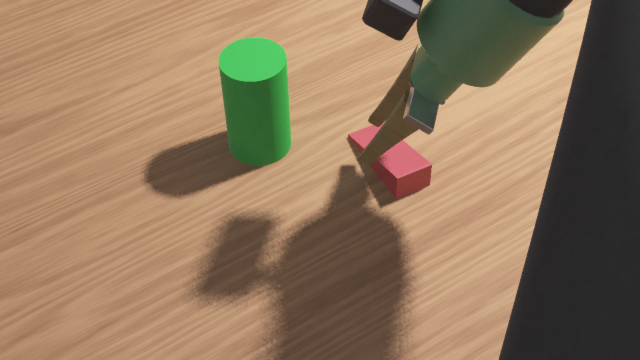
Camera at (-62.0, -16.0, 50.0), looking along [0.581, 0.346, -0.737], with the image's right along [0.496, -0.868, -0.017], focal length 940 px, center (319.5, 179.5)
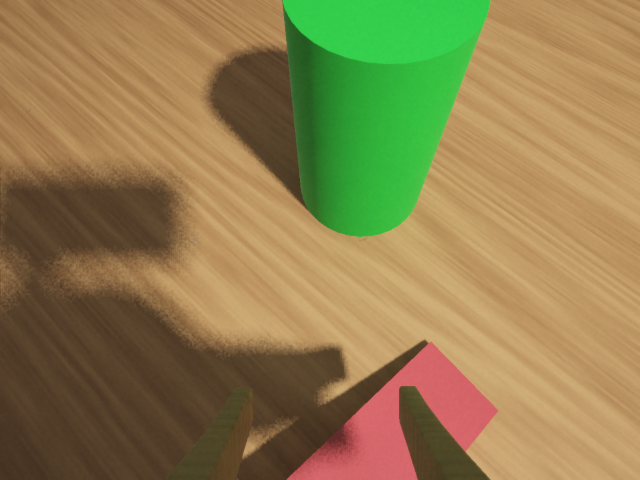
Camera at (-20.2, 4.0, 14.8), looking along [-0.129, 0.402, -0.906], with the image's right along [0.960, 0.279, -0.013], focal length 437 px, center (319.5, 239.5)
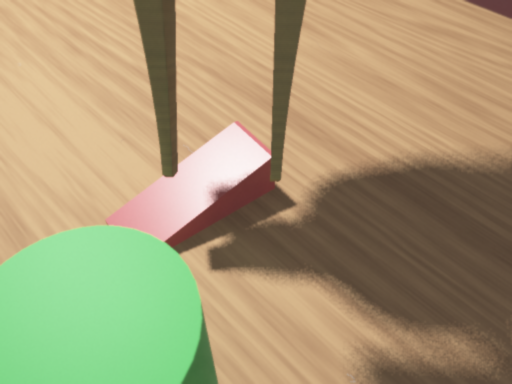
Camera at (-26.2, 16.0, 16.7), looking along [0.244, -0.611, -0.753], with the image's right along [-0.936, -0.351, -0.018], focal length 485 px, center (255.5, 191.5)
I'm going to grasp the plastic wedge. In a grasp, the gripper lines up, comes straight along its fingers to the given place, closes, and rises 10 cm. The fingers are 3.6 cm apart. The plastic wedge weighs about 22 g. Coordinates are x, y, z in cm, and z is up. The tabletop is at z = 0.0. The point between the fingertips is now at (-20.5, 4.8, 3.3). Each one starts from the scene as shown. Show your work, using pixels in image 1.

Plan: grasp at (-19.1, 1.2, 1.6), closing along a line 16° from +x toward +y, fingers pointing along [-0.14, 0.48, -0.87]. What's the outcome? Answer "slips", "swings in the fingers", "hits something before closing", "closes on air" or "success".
Open fingertips: (417, 184) and (425, 148)
Their height above the table: 1.6 cm
Way in: clear.
The fingers overlap it by 0.9 cm from their tips.
They meet a corner or a slope.
That's too steep for friction to hold.
Answer: slips

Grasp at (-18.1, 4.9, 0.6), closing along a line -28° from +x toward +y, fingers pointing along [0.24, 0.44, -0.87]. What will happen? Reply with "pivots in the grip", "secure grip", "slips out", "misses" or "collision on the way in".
Open fingertips: (361, 157) and (401, 138)
Their height above the table: 0.6 cm
Way in: clear.
The fingers overlap it by 1.0 cm from their tips.
Width at the pads: 2.8 cm
Once gripped, the pads press on it about 5° from head-on.
Weight: about 22 g
Center of mass: (394, 161)
The pads can hold that.
Answer: secure grip

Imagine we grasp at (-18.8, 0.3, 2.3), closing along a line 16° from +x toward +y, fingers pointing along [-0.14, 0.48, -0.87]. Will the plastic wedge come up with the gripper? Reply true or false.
Open fingertips: (431, 178) and (439, 141)
Their height above the table: 2.3 cm
Way in: clear.
Between the pads: nothing. They close 0.2 cm short of it.
Answer: false

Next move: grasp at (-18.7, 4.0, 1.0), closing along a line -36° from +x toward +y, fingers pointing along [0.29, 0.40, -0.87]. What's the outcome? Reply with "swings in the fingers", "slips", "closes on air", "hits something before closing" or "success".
Open fingertips: (367, 161) and (411, 146)
Their height above the table: 1.0 cm
Way in: clear.
The fingers overlap it by 1.0 cm from their tips.
Width at the pads: 2.8 cm
Once gripped, the pads press on it head-on.
Weight: about 22 g
Center of mass: (394, 161)
The pads can hold that.
Answer: success

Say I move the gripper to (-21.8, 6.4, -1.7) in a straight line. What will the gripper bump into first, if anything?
Path of the gripper's tip: (367, 142) to (339, 194)
Height above the table: 3.3 cm to -1.7 cm
After 2.4 cm, a finger hits the plastic wedge at (365, 149).
Answer: The plastic wedge
